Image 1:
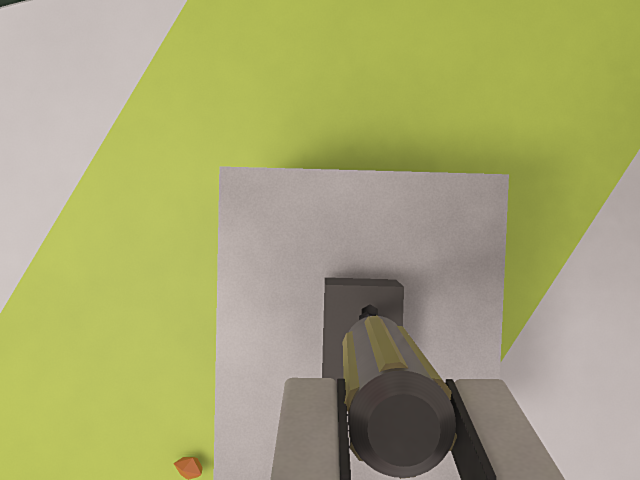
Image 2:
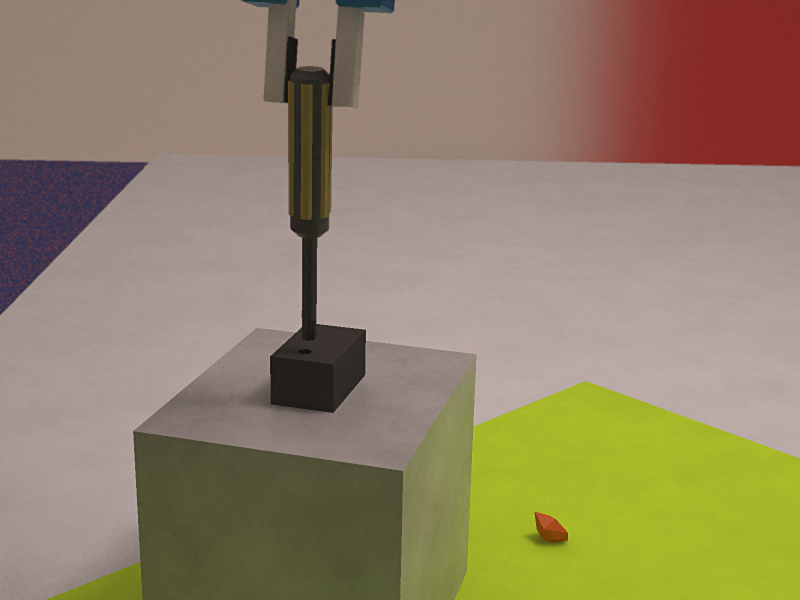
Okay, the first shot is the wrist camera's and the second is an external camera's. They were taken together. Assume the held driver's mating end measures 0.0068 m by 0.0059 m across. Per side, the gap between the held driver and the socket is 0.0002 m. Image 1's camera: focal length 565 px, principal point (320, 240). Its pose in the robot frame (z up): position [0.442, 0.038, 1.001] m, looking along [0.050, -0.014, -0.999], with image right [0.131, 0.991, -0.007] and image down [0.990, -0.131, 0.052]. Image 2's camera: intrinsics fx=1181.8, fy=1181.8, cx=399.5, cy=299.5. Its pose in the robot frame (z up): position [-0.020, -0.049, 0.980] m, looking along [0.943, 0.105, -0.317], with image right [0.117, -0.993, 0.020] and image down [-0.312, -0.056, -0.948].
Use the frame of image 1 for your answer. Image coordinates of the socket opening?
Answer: (369, 313)

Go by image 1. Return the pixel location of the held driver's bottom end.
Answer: (366, 320)

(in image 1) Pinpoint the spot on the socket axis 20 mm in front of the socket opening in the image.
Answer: (374, 323)

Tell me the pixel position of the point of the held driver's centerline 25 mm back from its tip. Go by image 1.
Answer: (370, 330)

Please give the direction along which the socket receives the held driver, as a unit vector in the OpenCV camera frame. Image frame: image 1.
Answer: [0.01, -0.05, 1.00]

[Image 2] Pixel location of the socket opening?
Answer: (304, 351)

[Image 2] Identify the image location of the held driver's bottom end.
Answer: (309, 338)

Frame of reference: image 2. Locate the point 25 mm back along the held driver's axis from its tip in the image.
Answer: (309, 288)

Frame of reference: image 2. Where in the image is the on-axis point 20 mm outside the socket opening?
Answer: (304, 310)

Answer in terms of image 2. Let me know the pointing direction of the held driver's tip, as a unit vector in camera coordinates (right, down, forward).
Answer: [-0.03, 0.93, 0.37]

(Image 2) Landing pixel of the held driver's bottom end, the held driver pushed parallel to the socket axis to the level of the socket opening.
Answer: (309, 351)

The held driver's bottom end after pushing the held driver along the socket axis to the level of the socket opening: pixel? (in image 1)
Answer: (365, 317)

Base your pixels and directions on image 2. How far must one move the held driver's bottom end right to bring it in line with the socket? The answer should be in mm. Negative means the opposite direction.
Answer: -2.0

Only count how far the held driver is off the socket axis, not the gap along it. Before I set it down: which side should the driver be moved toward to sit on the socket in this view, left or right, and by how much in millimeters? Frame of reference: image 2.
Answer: Left, 2.0 millimeters

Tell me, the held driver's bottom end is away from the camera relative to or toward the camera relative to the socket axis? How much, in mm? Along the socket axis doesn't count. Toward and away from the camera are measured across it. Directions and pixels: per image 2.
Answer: Away, 0.8 mm

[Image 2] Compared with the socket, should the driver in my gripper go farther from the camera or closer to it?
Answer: It should go closer to the camera.

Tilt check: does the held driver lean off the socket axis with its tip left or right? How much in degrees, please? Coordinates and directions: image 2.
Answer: Left, 1°

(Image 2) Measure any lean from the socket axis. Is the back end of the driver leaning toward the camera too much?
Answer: Yes

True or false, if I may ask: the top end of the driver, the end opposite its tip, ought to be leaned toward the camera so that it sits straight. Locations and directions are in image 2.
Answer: False

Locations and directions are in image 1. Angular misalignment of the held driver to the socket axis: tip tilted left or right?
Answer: Right

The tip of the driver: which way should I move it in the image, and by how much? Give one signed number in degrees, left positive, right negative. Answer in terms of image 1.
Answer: 2°
